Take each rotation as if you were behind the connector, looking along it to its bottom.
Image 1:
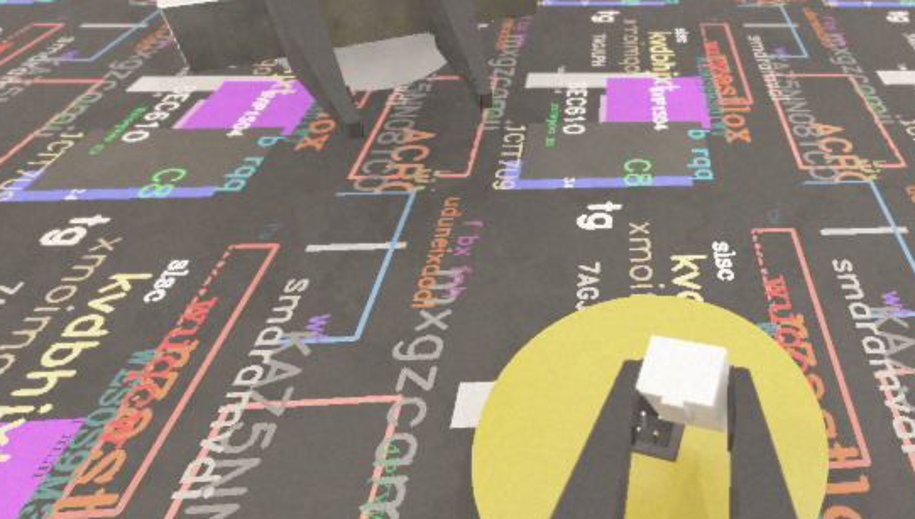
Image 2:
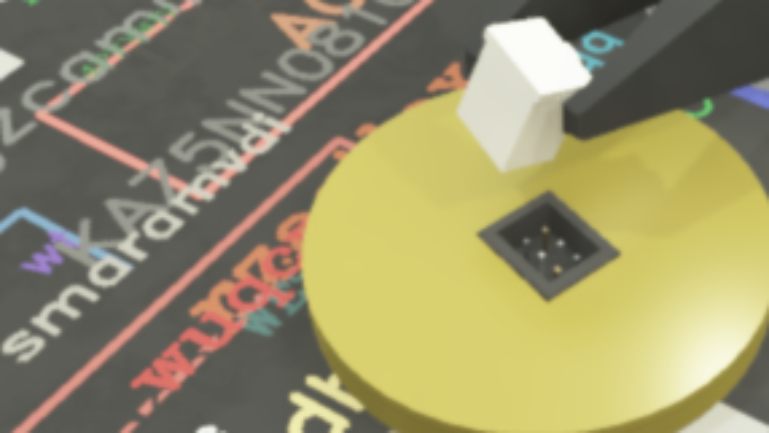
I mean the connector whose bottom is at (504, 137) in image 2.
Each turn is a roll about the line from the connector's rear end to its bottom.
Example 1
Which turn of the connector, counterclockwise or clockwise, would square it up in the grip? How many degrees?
Counterclockwise, 11.8 degrees
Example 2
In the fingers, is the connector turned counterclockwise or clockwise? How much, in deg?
Clockwise, 11.8 degrees
